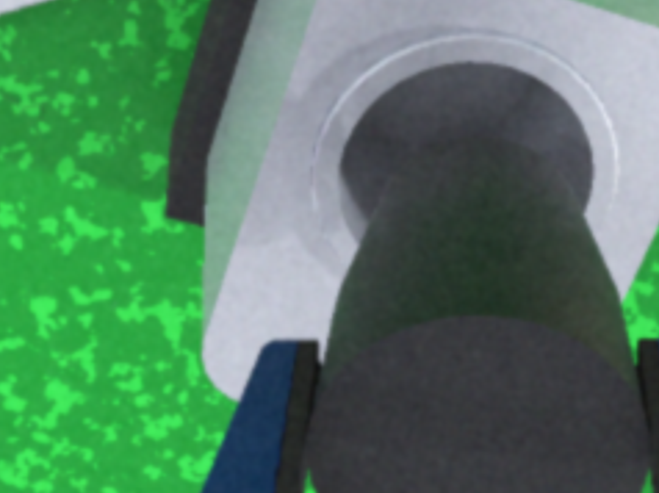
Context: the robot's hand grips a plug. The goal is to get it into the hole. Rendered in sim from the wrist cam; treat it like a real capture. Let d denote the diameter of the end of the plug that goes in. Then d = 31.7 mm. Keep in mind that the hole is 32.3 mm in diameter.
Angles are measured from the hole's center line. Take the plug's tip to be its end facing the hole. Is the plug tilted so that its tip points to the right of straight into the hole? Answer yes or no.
yes

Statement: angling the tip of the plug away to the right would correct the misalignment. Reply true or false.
false
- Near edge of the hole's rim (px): (436, 66)
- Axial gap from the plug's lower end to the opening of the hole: 12 mm
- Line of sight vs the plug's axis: 31 degrees

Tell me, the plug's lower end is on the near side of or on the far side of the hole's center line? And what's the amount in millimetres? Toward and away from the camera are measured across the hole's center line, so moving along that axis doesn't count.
0 mm
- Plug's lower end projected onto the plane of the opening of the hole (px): (466, 183)
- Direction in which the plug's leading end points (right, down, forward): [-0.02, -0.57, 0.82]
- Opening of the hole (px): (467, 182)
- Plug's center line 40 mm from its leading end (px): (478, 433)

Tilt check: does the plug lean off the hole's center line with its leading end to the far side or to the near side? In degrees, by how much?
0 degrees
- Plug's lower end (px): (478, 229)
